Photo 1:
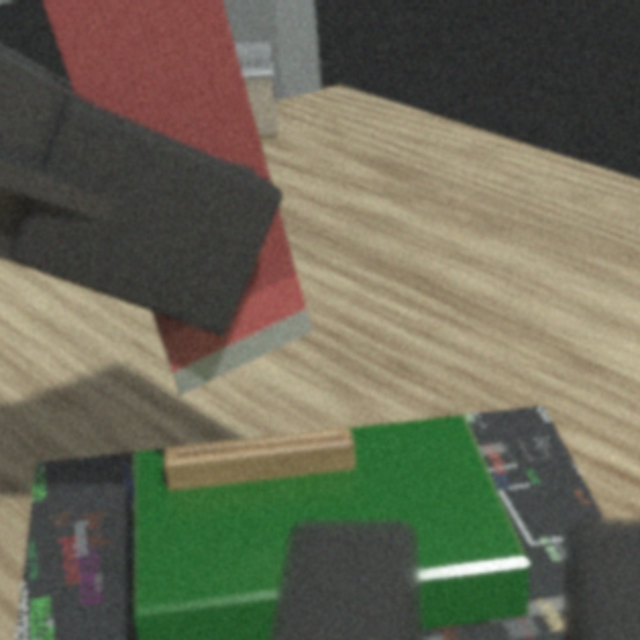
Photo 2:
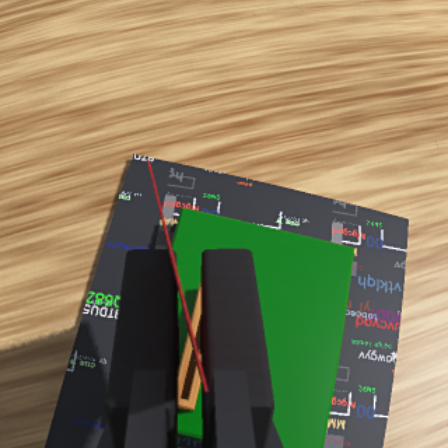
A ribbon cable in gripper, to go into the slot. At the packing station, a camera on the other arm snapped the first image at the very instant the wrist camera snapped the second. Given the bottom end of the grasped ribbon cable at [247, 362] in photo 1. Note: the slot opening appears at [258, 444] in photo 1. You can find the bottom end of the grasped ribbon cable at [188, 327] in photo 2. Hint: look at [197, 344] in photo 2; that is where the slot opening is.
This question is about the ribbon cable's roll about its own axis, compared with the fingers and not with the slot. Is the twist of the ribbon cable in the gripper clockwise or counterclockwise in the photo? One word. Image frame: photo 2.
counterclockwise
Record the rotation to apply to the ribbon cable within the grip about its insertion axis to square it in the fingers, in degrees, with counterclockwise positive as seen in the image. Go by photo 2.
-13.8°
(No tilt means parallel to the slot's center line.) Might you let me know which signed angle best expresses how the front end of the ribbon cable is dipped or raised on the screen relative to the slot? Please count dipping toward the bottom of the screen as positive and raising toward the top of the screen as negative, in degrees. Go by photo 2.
-8.8°
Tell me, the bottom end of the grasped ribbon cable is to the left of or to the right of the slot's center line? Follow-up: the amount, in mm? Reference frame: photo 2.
2.5 mm left
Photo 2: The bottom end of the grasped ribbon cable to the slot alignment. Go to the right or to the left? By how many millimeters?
2.5 mm right
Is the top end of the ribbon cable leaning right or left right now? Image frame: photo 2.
Left
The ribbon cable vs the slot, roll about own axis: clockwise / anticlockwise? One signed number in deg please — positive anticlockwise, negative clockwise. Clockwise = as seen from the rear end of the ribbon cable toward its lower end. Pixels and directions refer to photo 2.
27.3
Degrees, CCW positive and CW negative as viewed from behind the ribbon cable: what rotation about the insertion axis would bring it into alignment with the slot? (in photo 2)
-27.3°
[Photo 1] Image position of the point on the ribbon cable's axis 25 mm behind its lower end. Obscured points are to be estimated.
[201, 212]
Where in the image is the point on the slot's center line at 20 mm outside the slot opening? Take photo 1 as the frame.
[244, 331]
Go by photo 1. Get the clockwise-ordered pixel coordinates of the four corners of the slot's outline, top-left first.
[176, 451], [338, 432], [340, 437], [176, 456]
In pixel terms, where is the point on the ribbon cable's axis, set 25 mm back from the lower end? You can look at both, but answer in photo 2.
[185, 313]
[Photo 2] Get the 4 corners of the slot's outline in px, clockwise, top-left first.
[205, 291], [213, 292], [187, 399], [180, 398]
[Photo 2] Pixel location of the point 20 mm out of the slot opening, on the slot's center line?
[201, 322]
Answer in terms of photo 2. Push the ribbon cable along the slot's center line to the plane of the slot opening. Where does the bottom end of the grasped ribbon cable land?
[186, 342]
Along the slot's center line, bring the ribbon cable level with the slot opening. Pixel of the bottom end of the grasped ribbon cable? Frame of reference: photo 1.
[257, 437]
